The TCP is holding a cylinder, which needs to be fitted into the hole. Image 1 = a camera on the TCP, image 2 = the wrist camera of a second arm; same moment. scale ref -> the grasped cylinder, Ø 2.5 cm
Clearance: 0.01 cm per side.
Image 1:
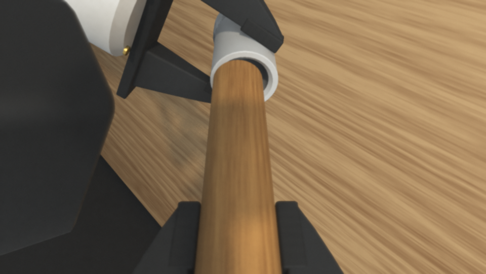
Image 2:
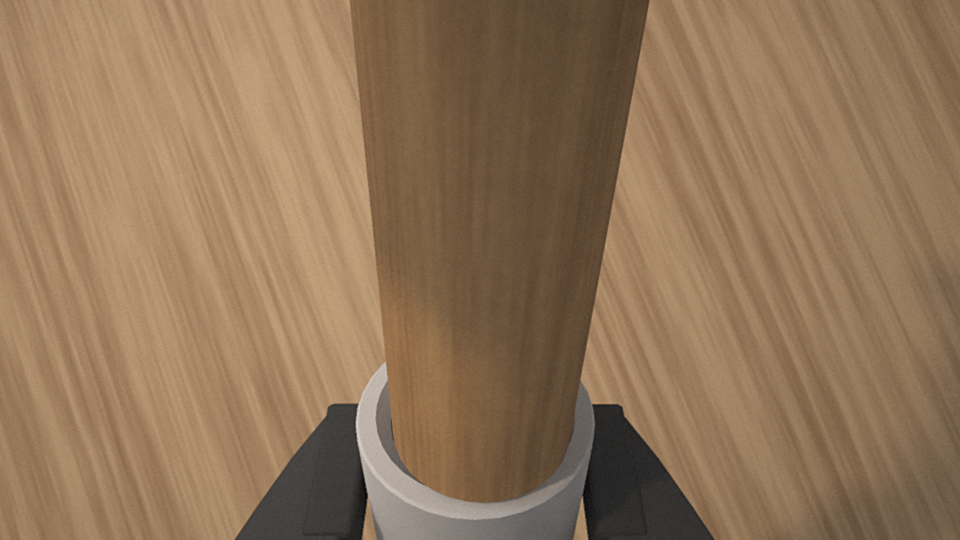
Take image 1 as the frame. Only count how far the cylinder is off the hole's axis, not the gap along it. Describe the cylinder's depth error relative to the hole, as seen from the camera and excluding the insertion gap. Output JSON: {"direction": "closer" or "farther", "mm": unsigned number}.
{"direction": "closer", "mm": 1.0}
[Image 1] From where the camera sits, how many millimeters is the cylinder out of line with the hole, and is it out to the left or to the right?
3.3 mm, to the left
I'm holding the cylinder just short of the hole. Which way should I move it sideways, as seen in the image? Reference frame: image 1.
Right.
